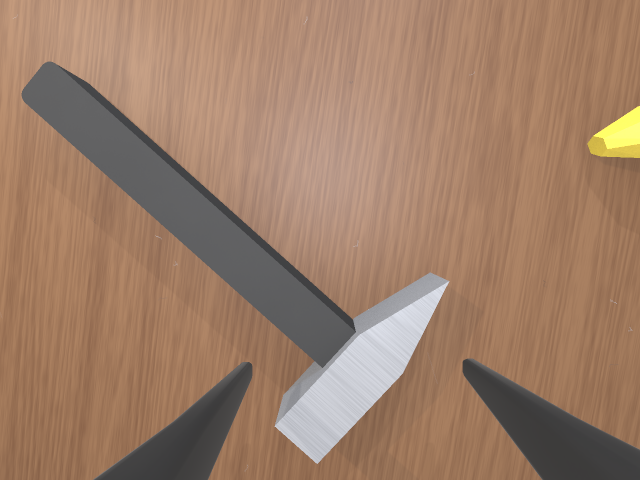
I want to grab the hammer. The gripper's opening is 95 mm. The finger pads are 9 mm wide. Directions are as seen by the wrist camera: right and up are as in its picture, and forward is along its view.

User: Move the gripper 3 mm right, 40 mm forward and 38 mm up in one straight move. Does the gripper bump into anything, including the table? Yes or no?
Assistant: Yes

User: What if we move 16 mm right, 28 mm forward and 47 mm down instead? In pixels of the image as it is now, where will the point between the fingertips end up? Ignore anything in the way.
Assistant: (380, 432)
